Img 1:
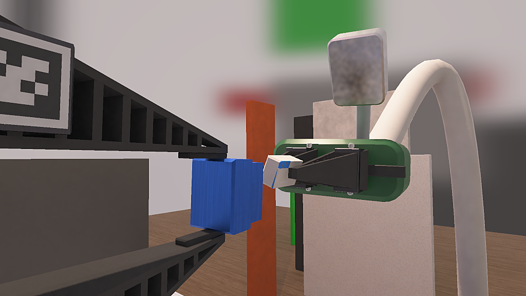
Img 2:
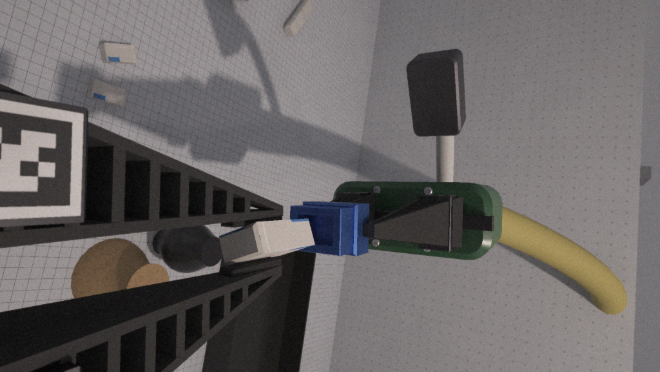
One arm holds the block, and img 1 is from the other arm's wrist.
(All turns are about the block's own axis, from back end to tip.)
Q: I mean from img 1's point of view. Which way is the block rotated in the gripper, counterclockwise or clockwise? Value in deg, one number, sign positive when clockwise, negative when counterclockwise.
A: 19.7
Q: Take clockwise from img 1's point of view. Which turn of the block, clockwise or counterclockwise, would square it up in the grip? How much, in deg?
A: 19.7° counterclockwise
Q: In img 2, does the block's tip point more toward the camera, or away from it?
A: away
